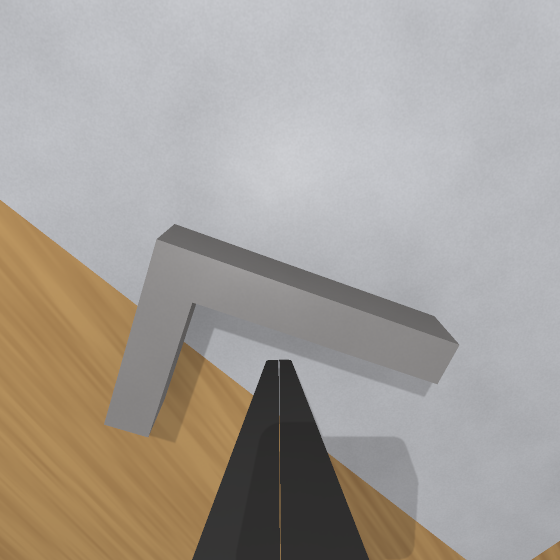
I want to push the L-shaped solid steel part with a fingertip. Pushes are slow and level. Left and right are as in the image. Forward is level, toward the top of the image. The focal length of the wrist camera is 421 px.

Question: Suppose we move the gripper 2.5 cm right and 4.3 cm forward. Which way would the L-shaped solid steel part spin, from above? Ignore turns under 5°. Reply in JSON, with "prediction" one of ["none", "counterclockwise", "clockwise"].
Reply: {"prediction": "counterclockwise"}

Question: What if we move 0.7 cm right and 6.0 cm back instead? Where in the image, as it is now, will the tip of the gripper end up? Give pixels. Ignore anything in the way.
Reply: (297, 510)

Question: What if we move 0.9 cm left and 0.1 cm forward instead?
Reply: (250, 366)

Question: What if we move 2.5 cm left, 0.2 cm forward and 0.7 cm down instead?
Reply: (205, 352)
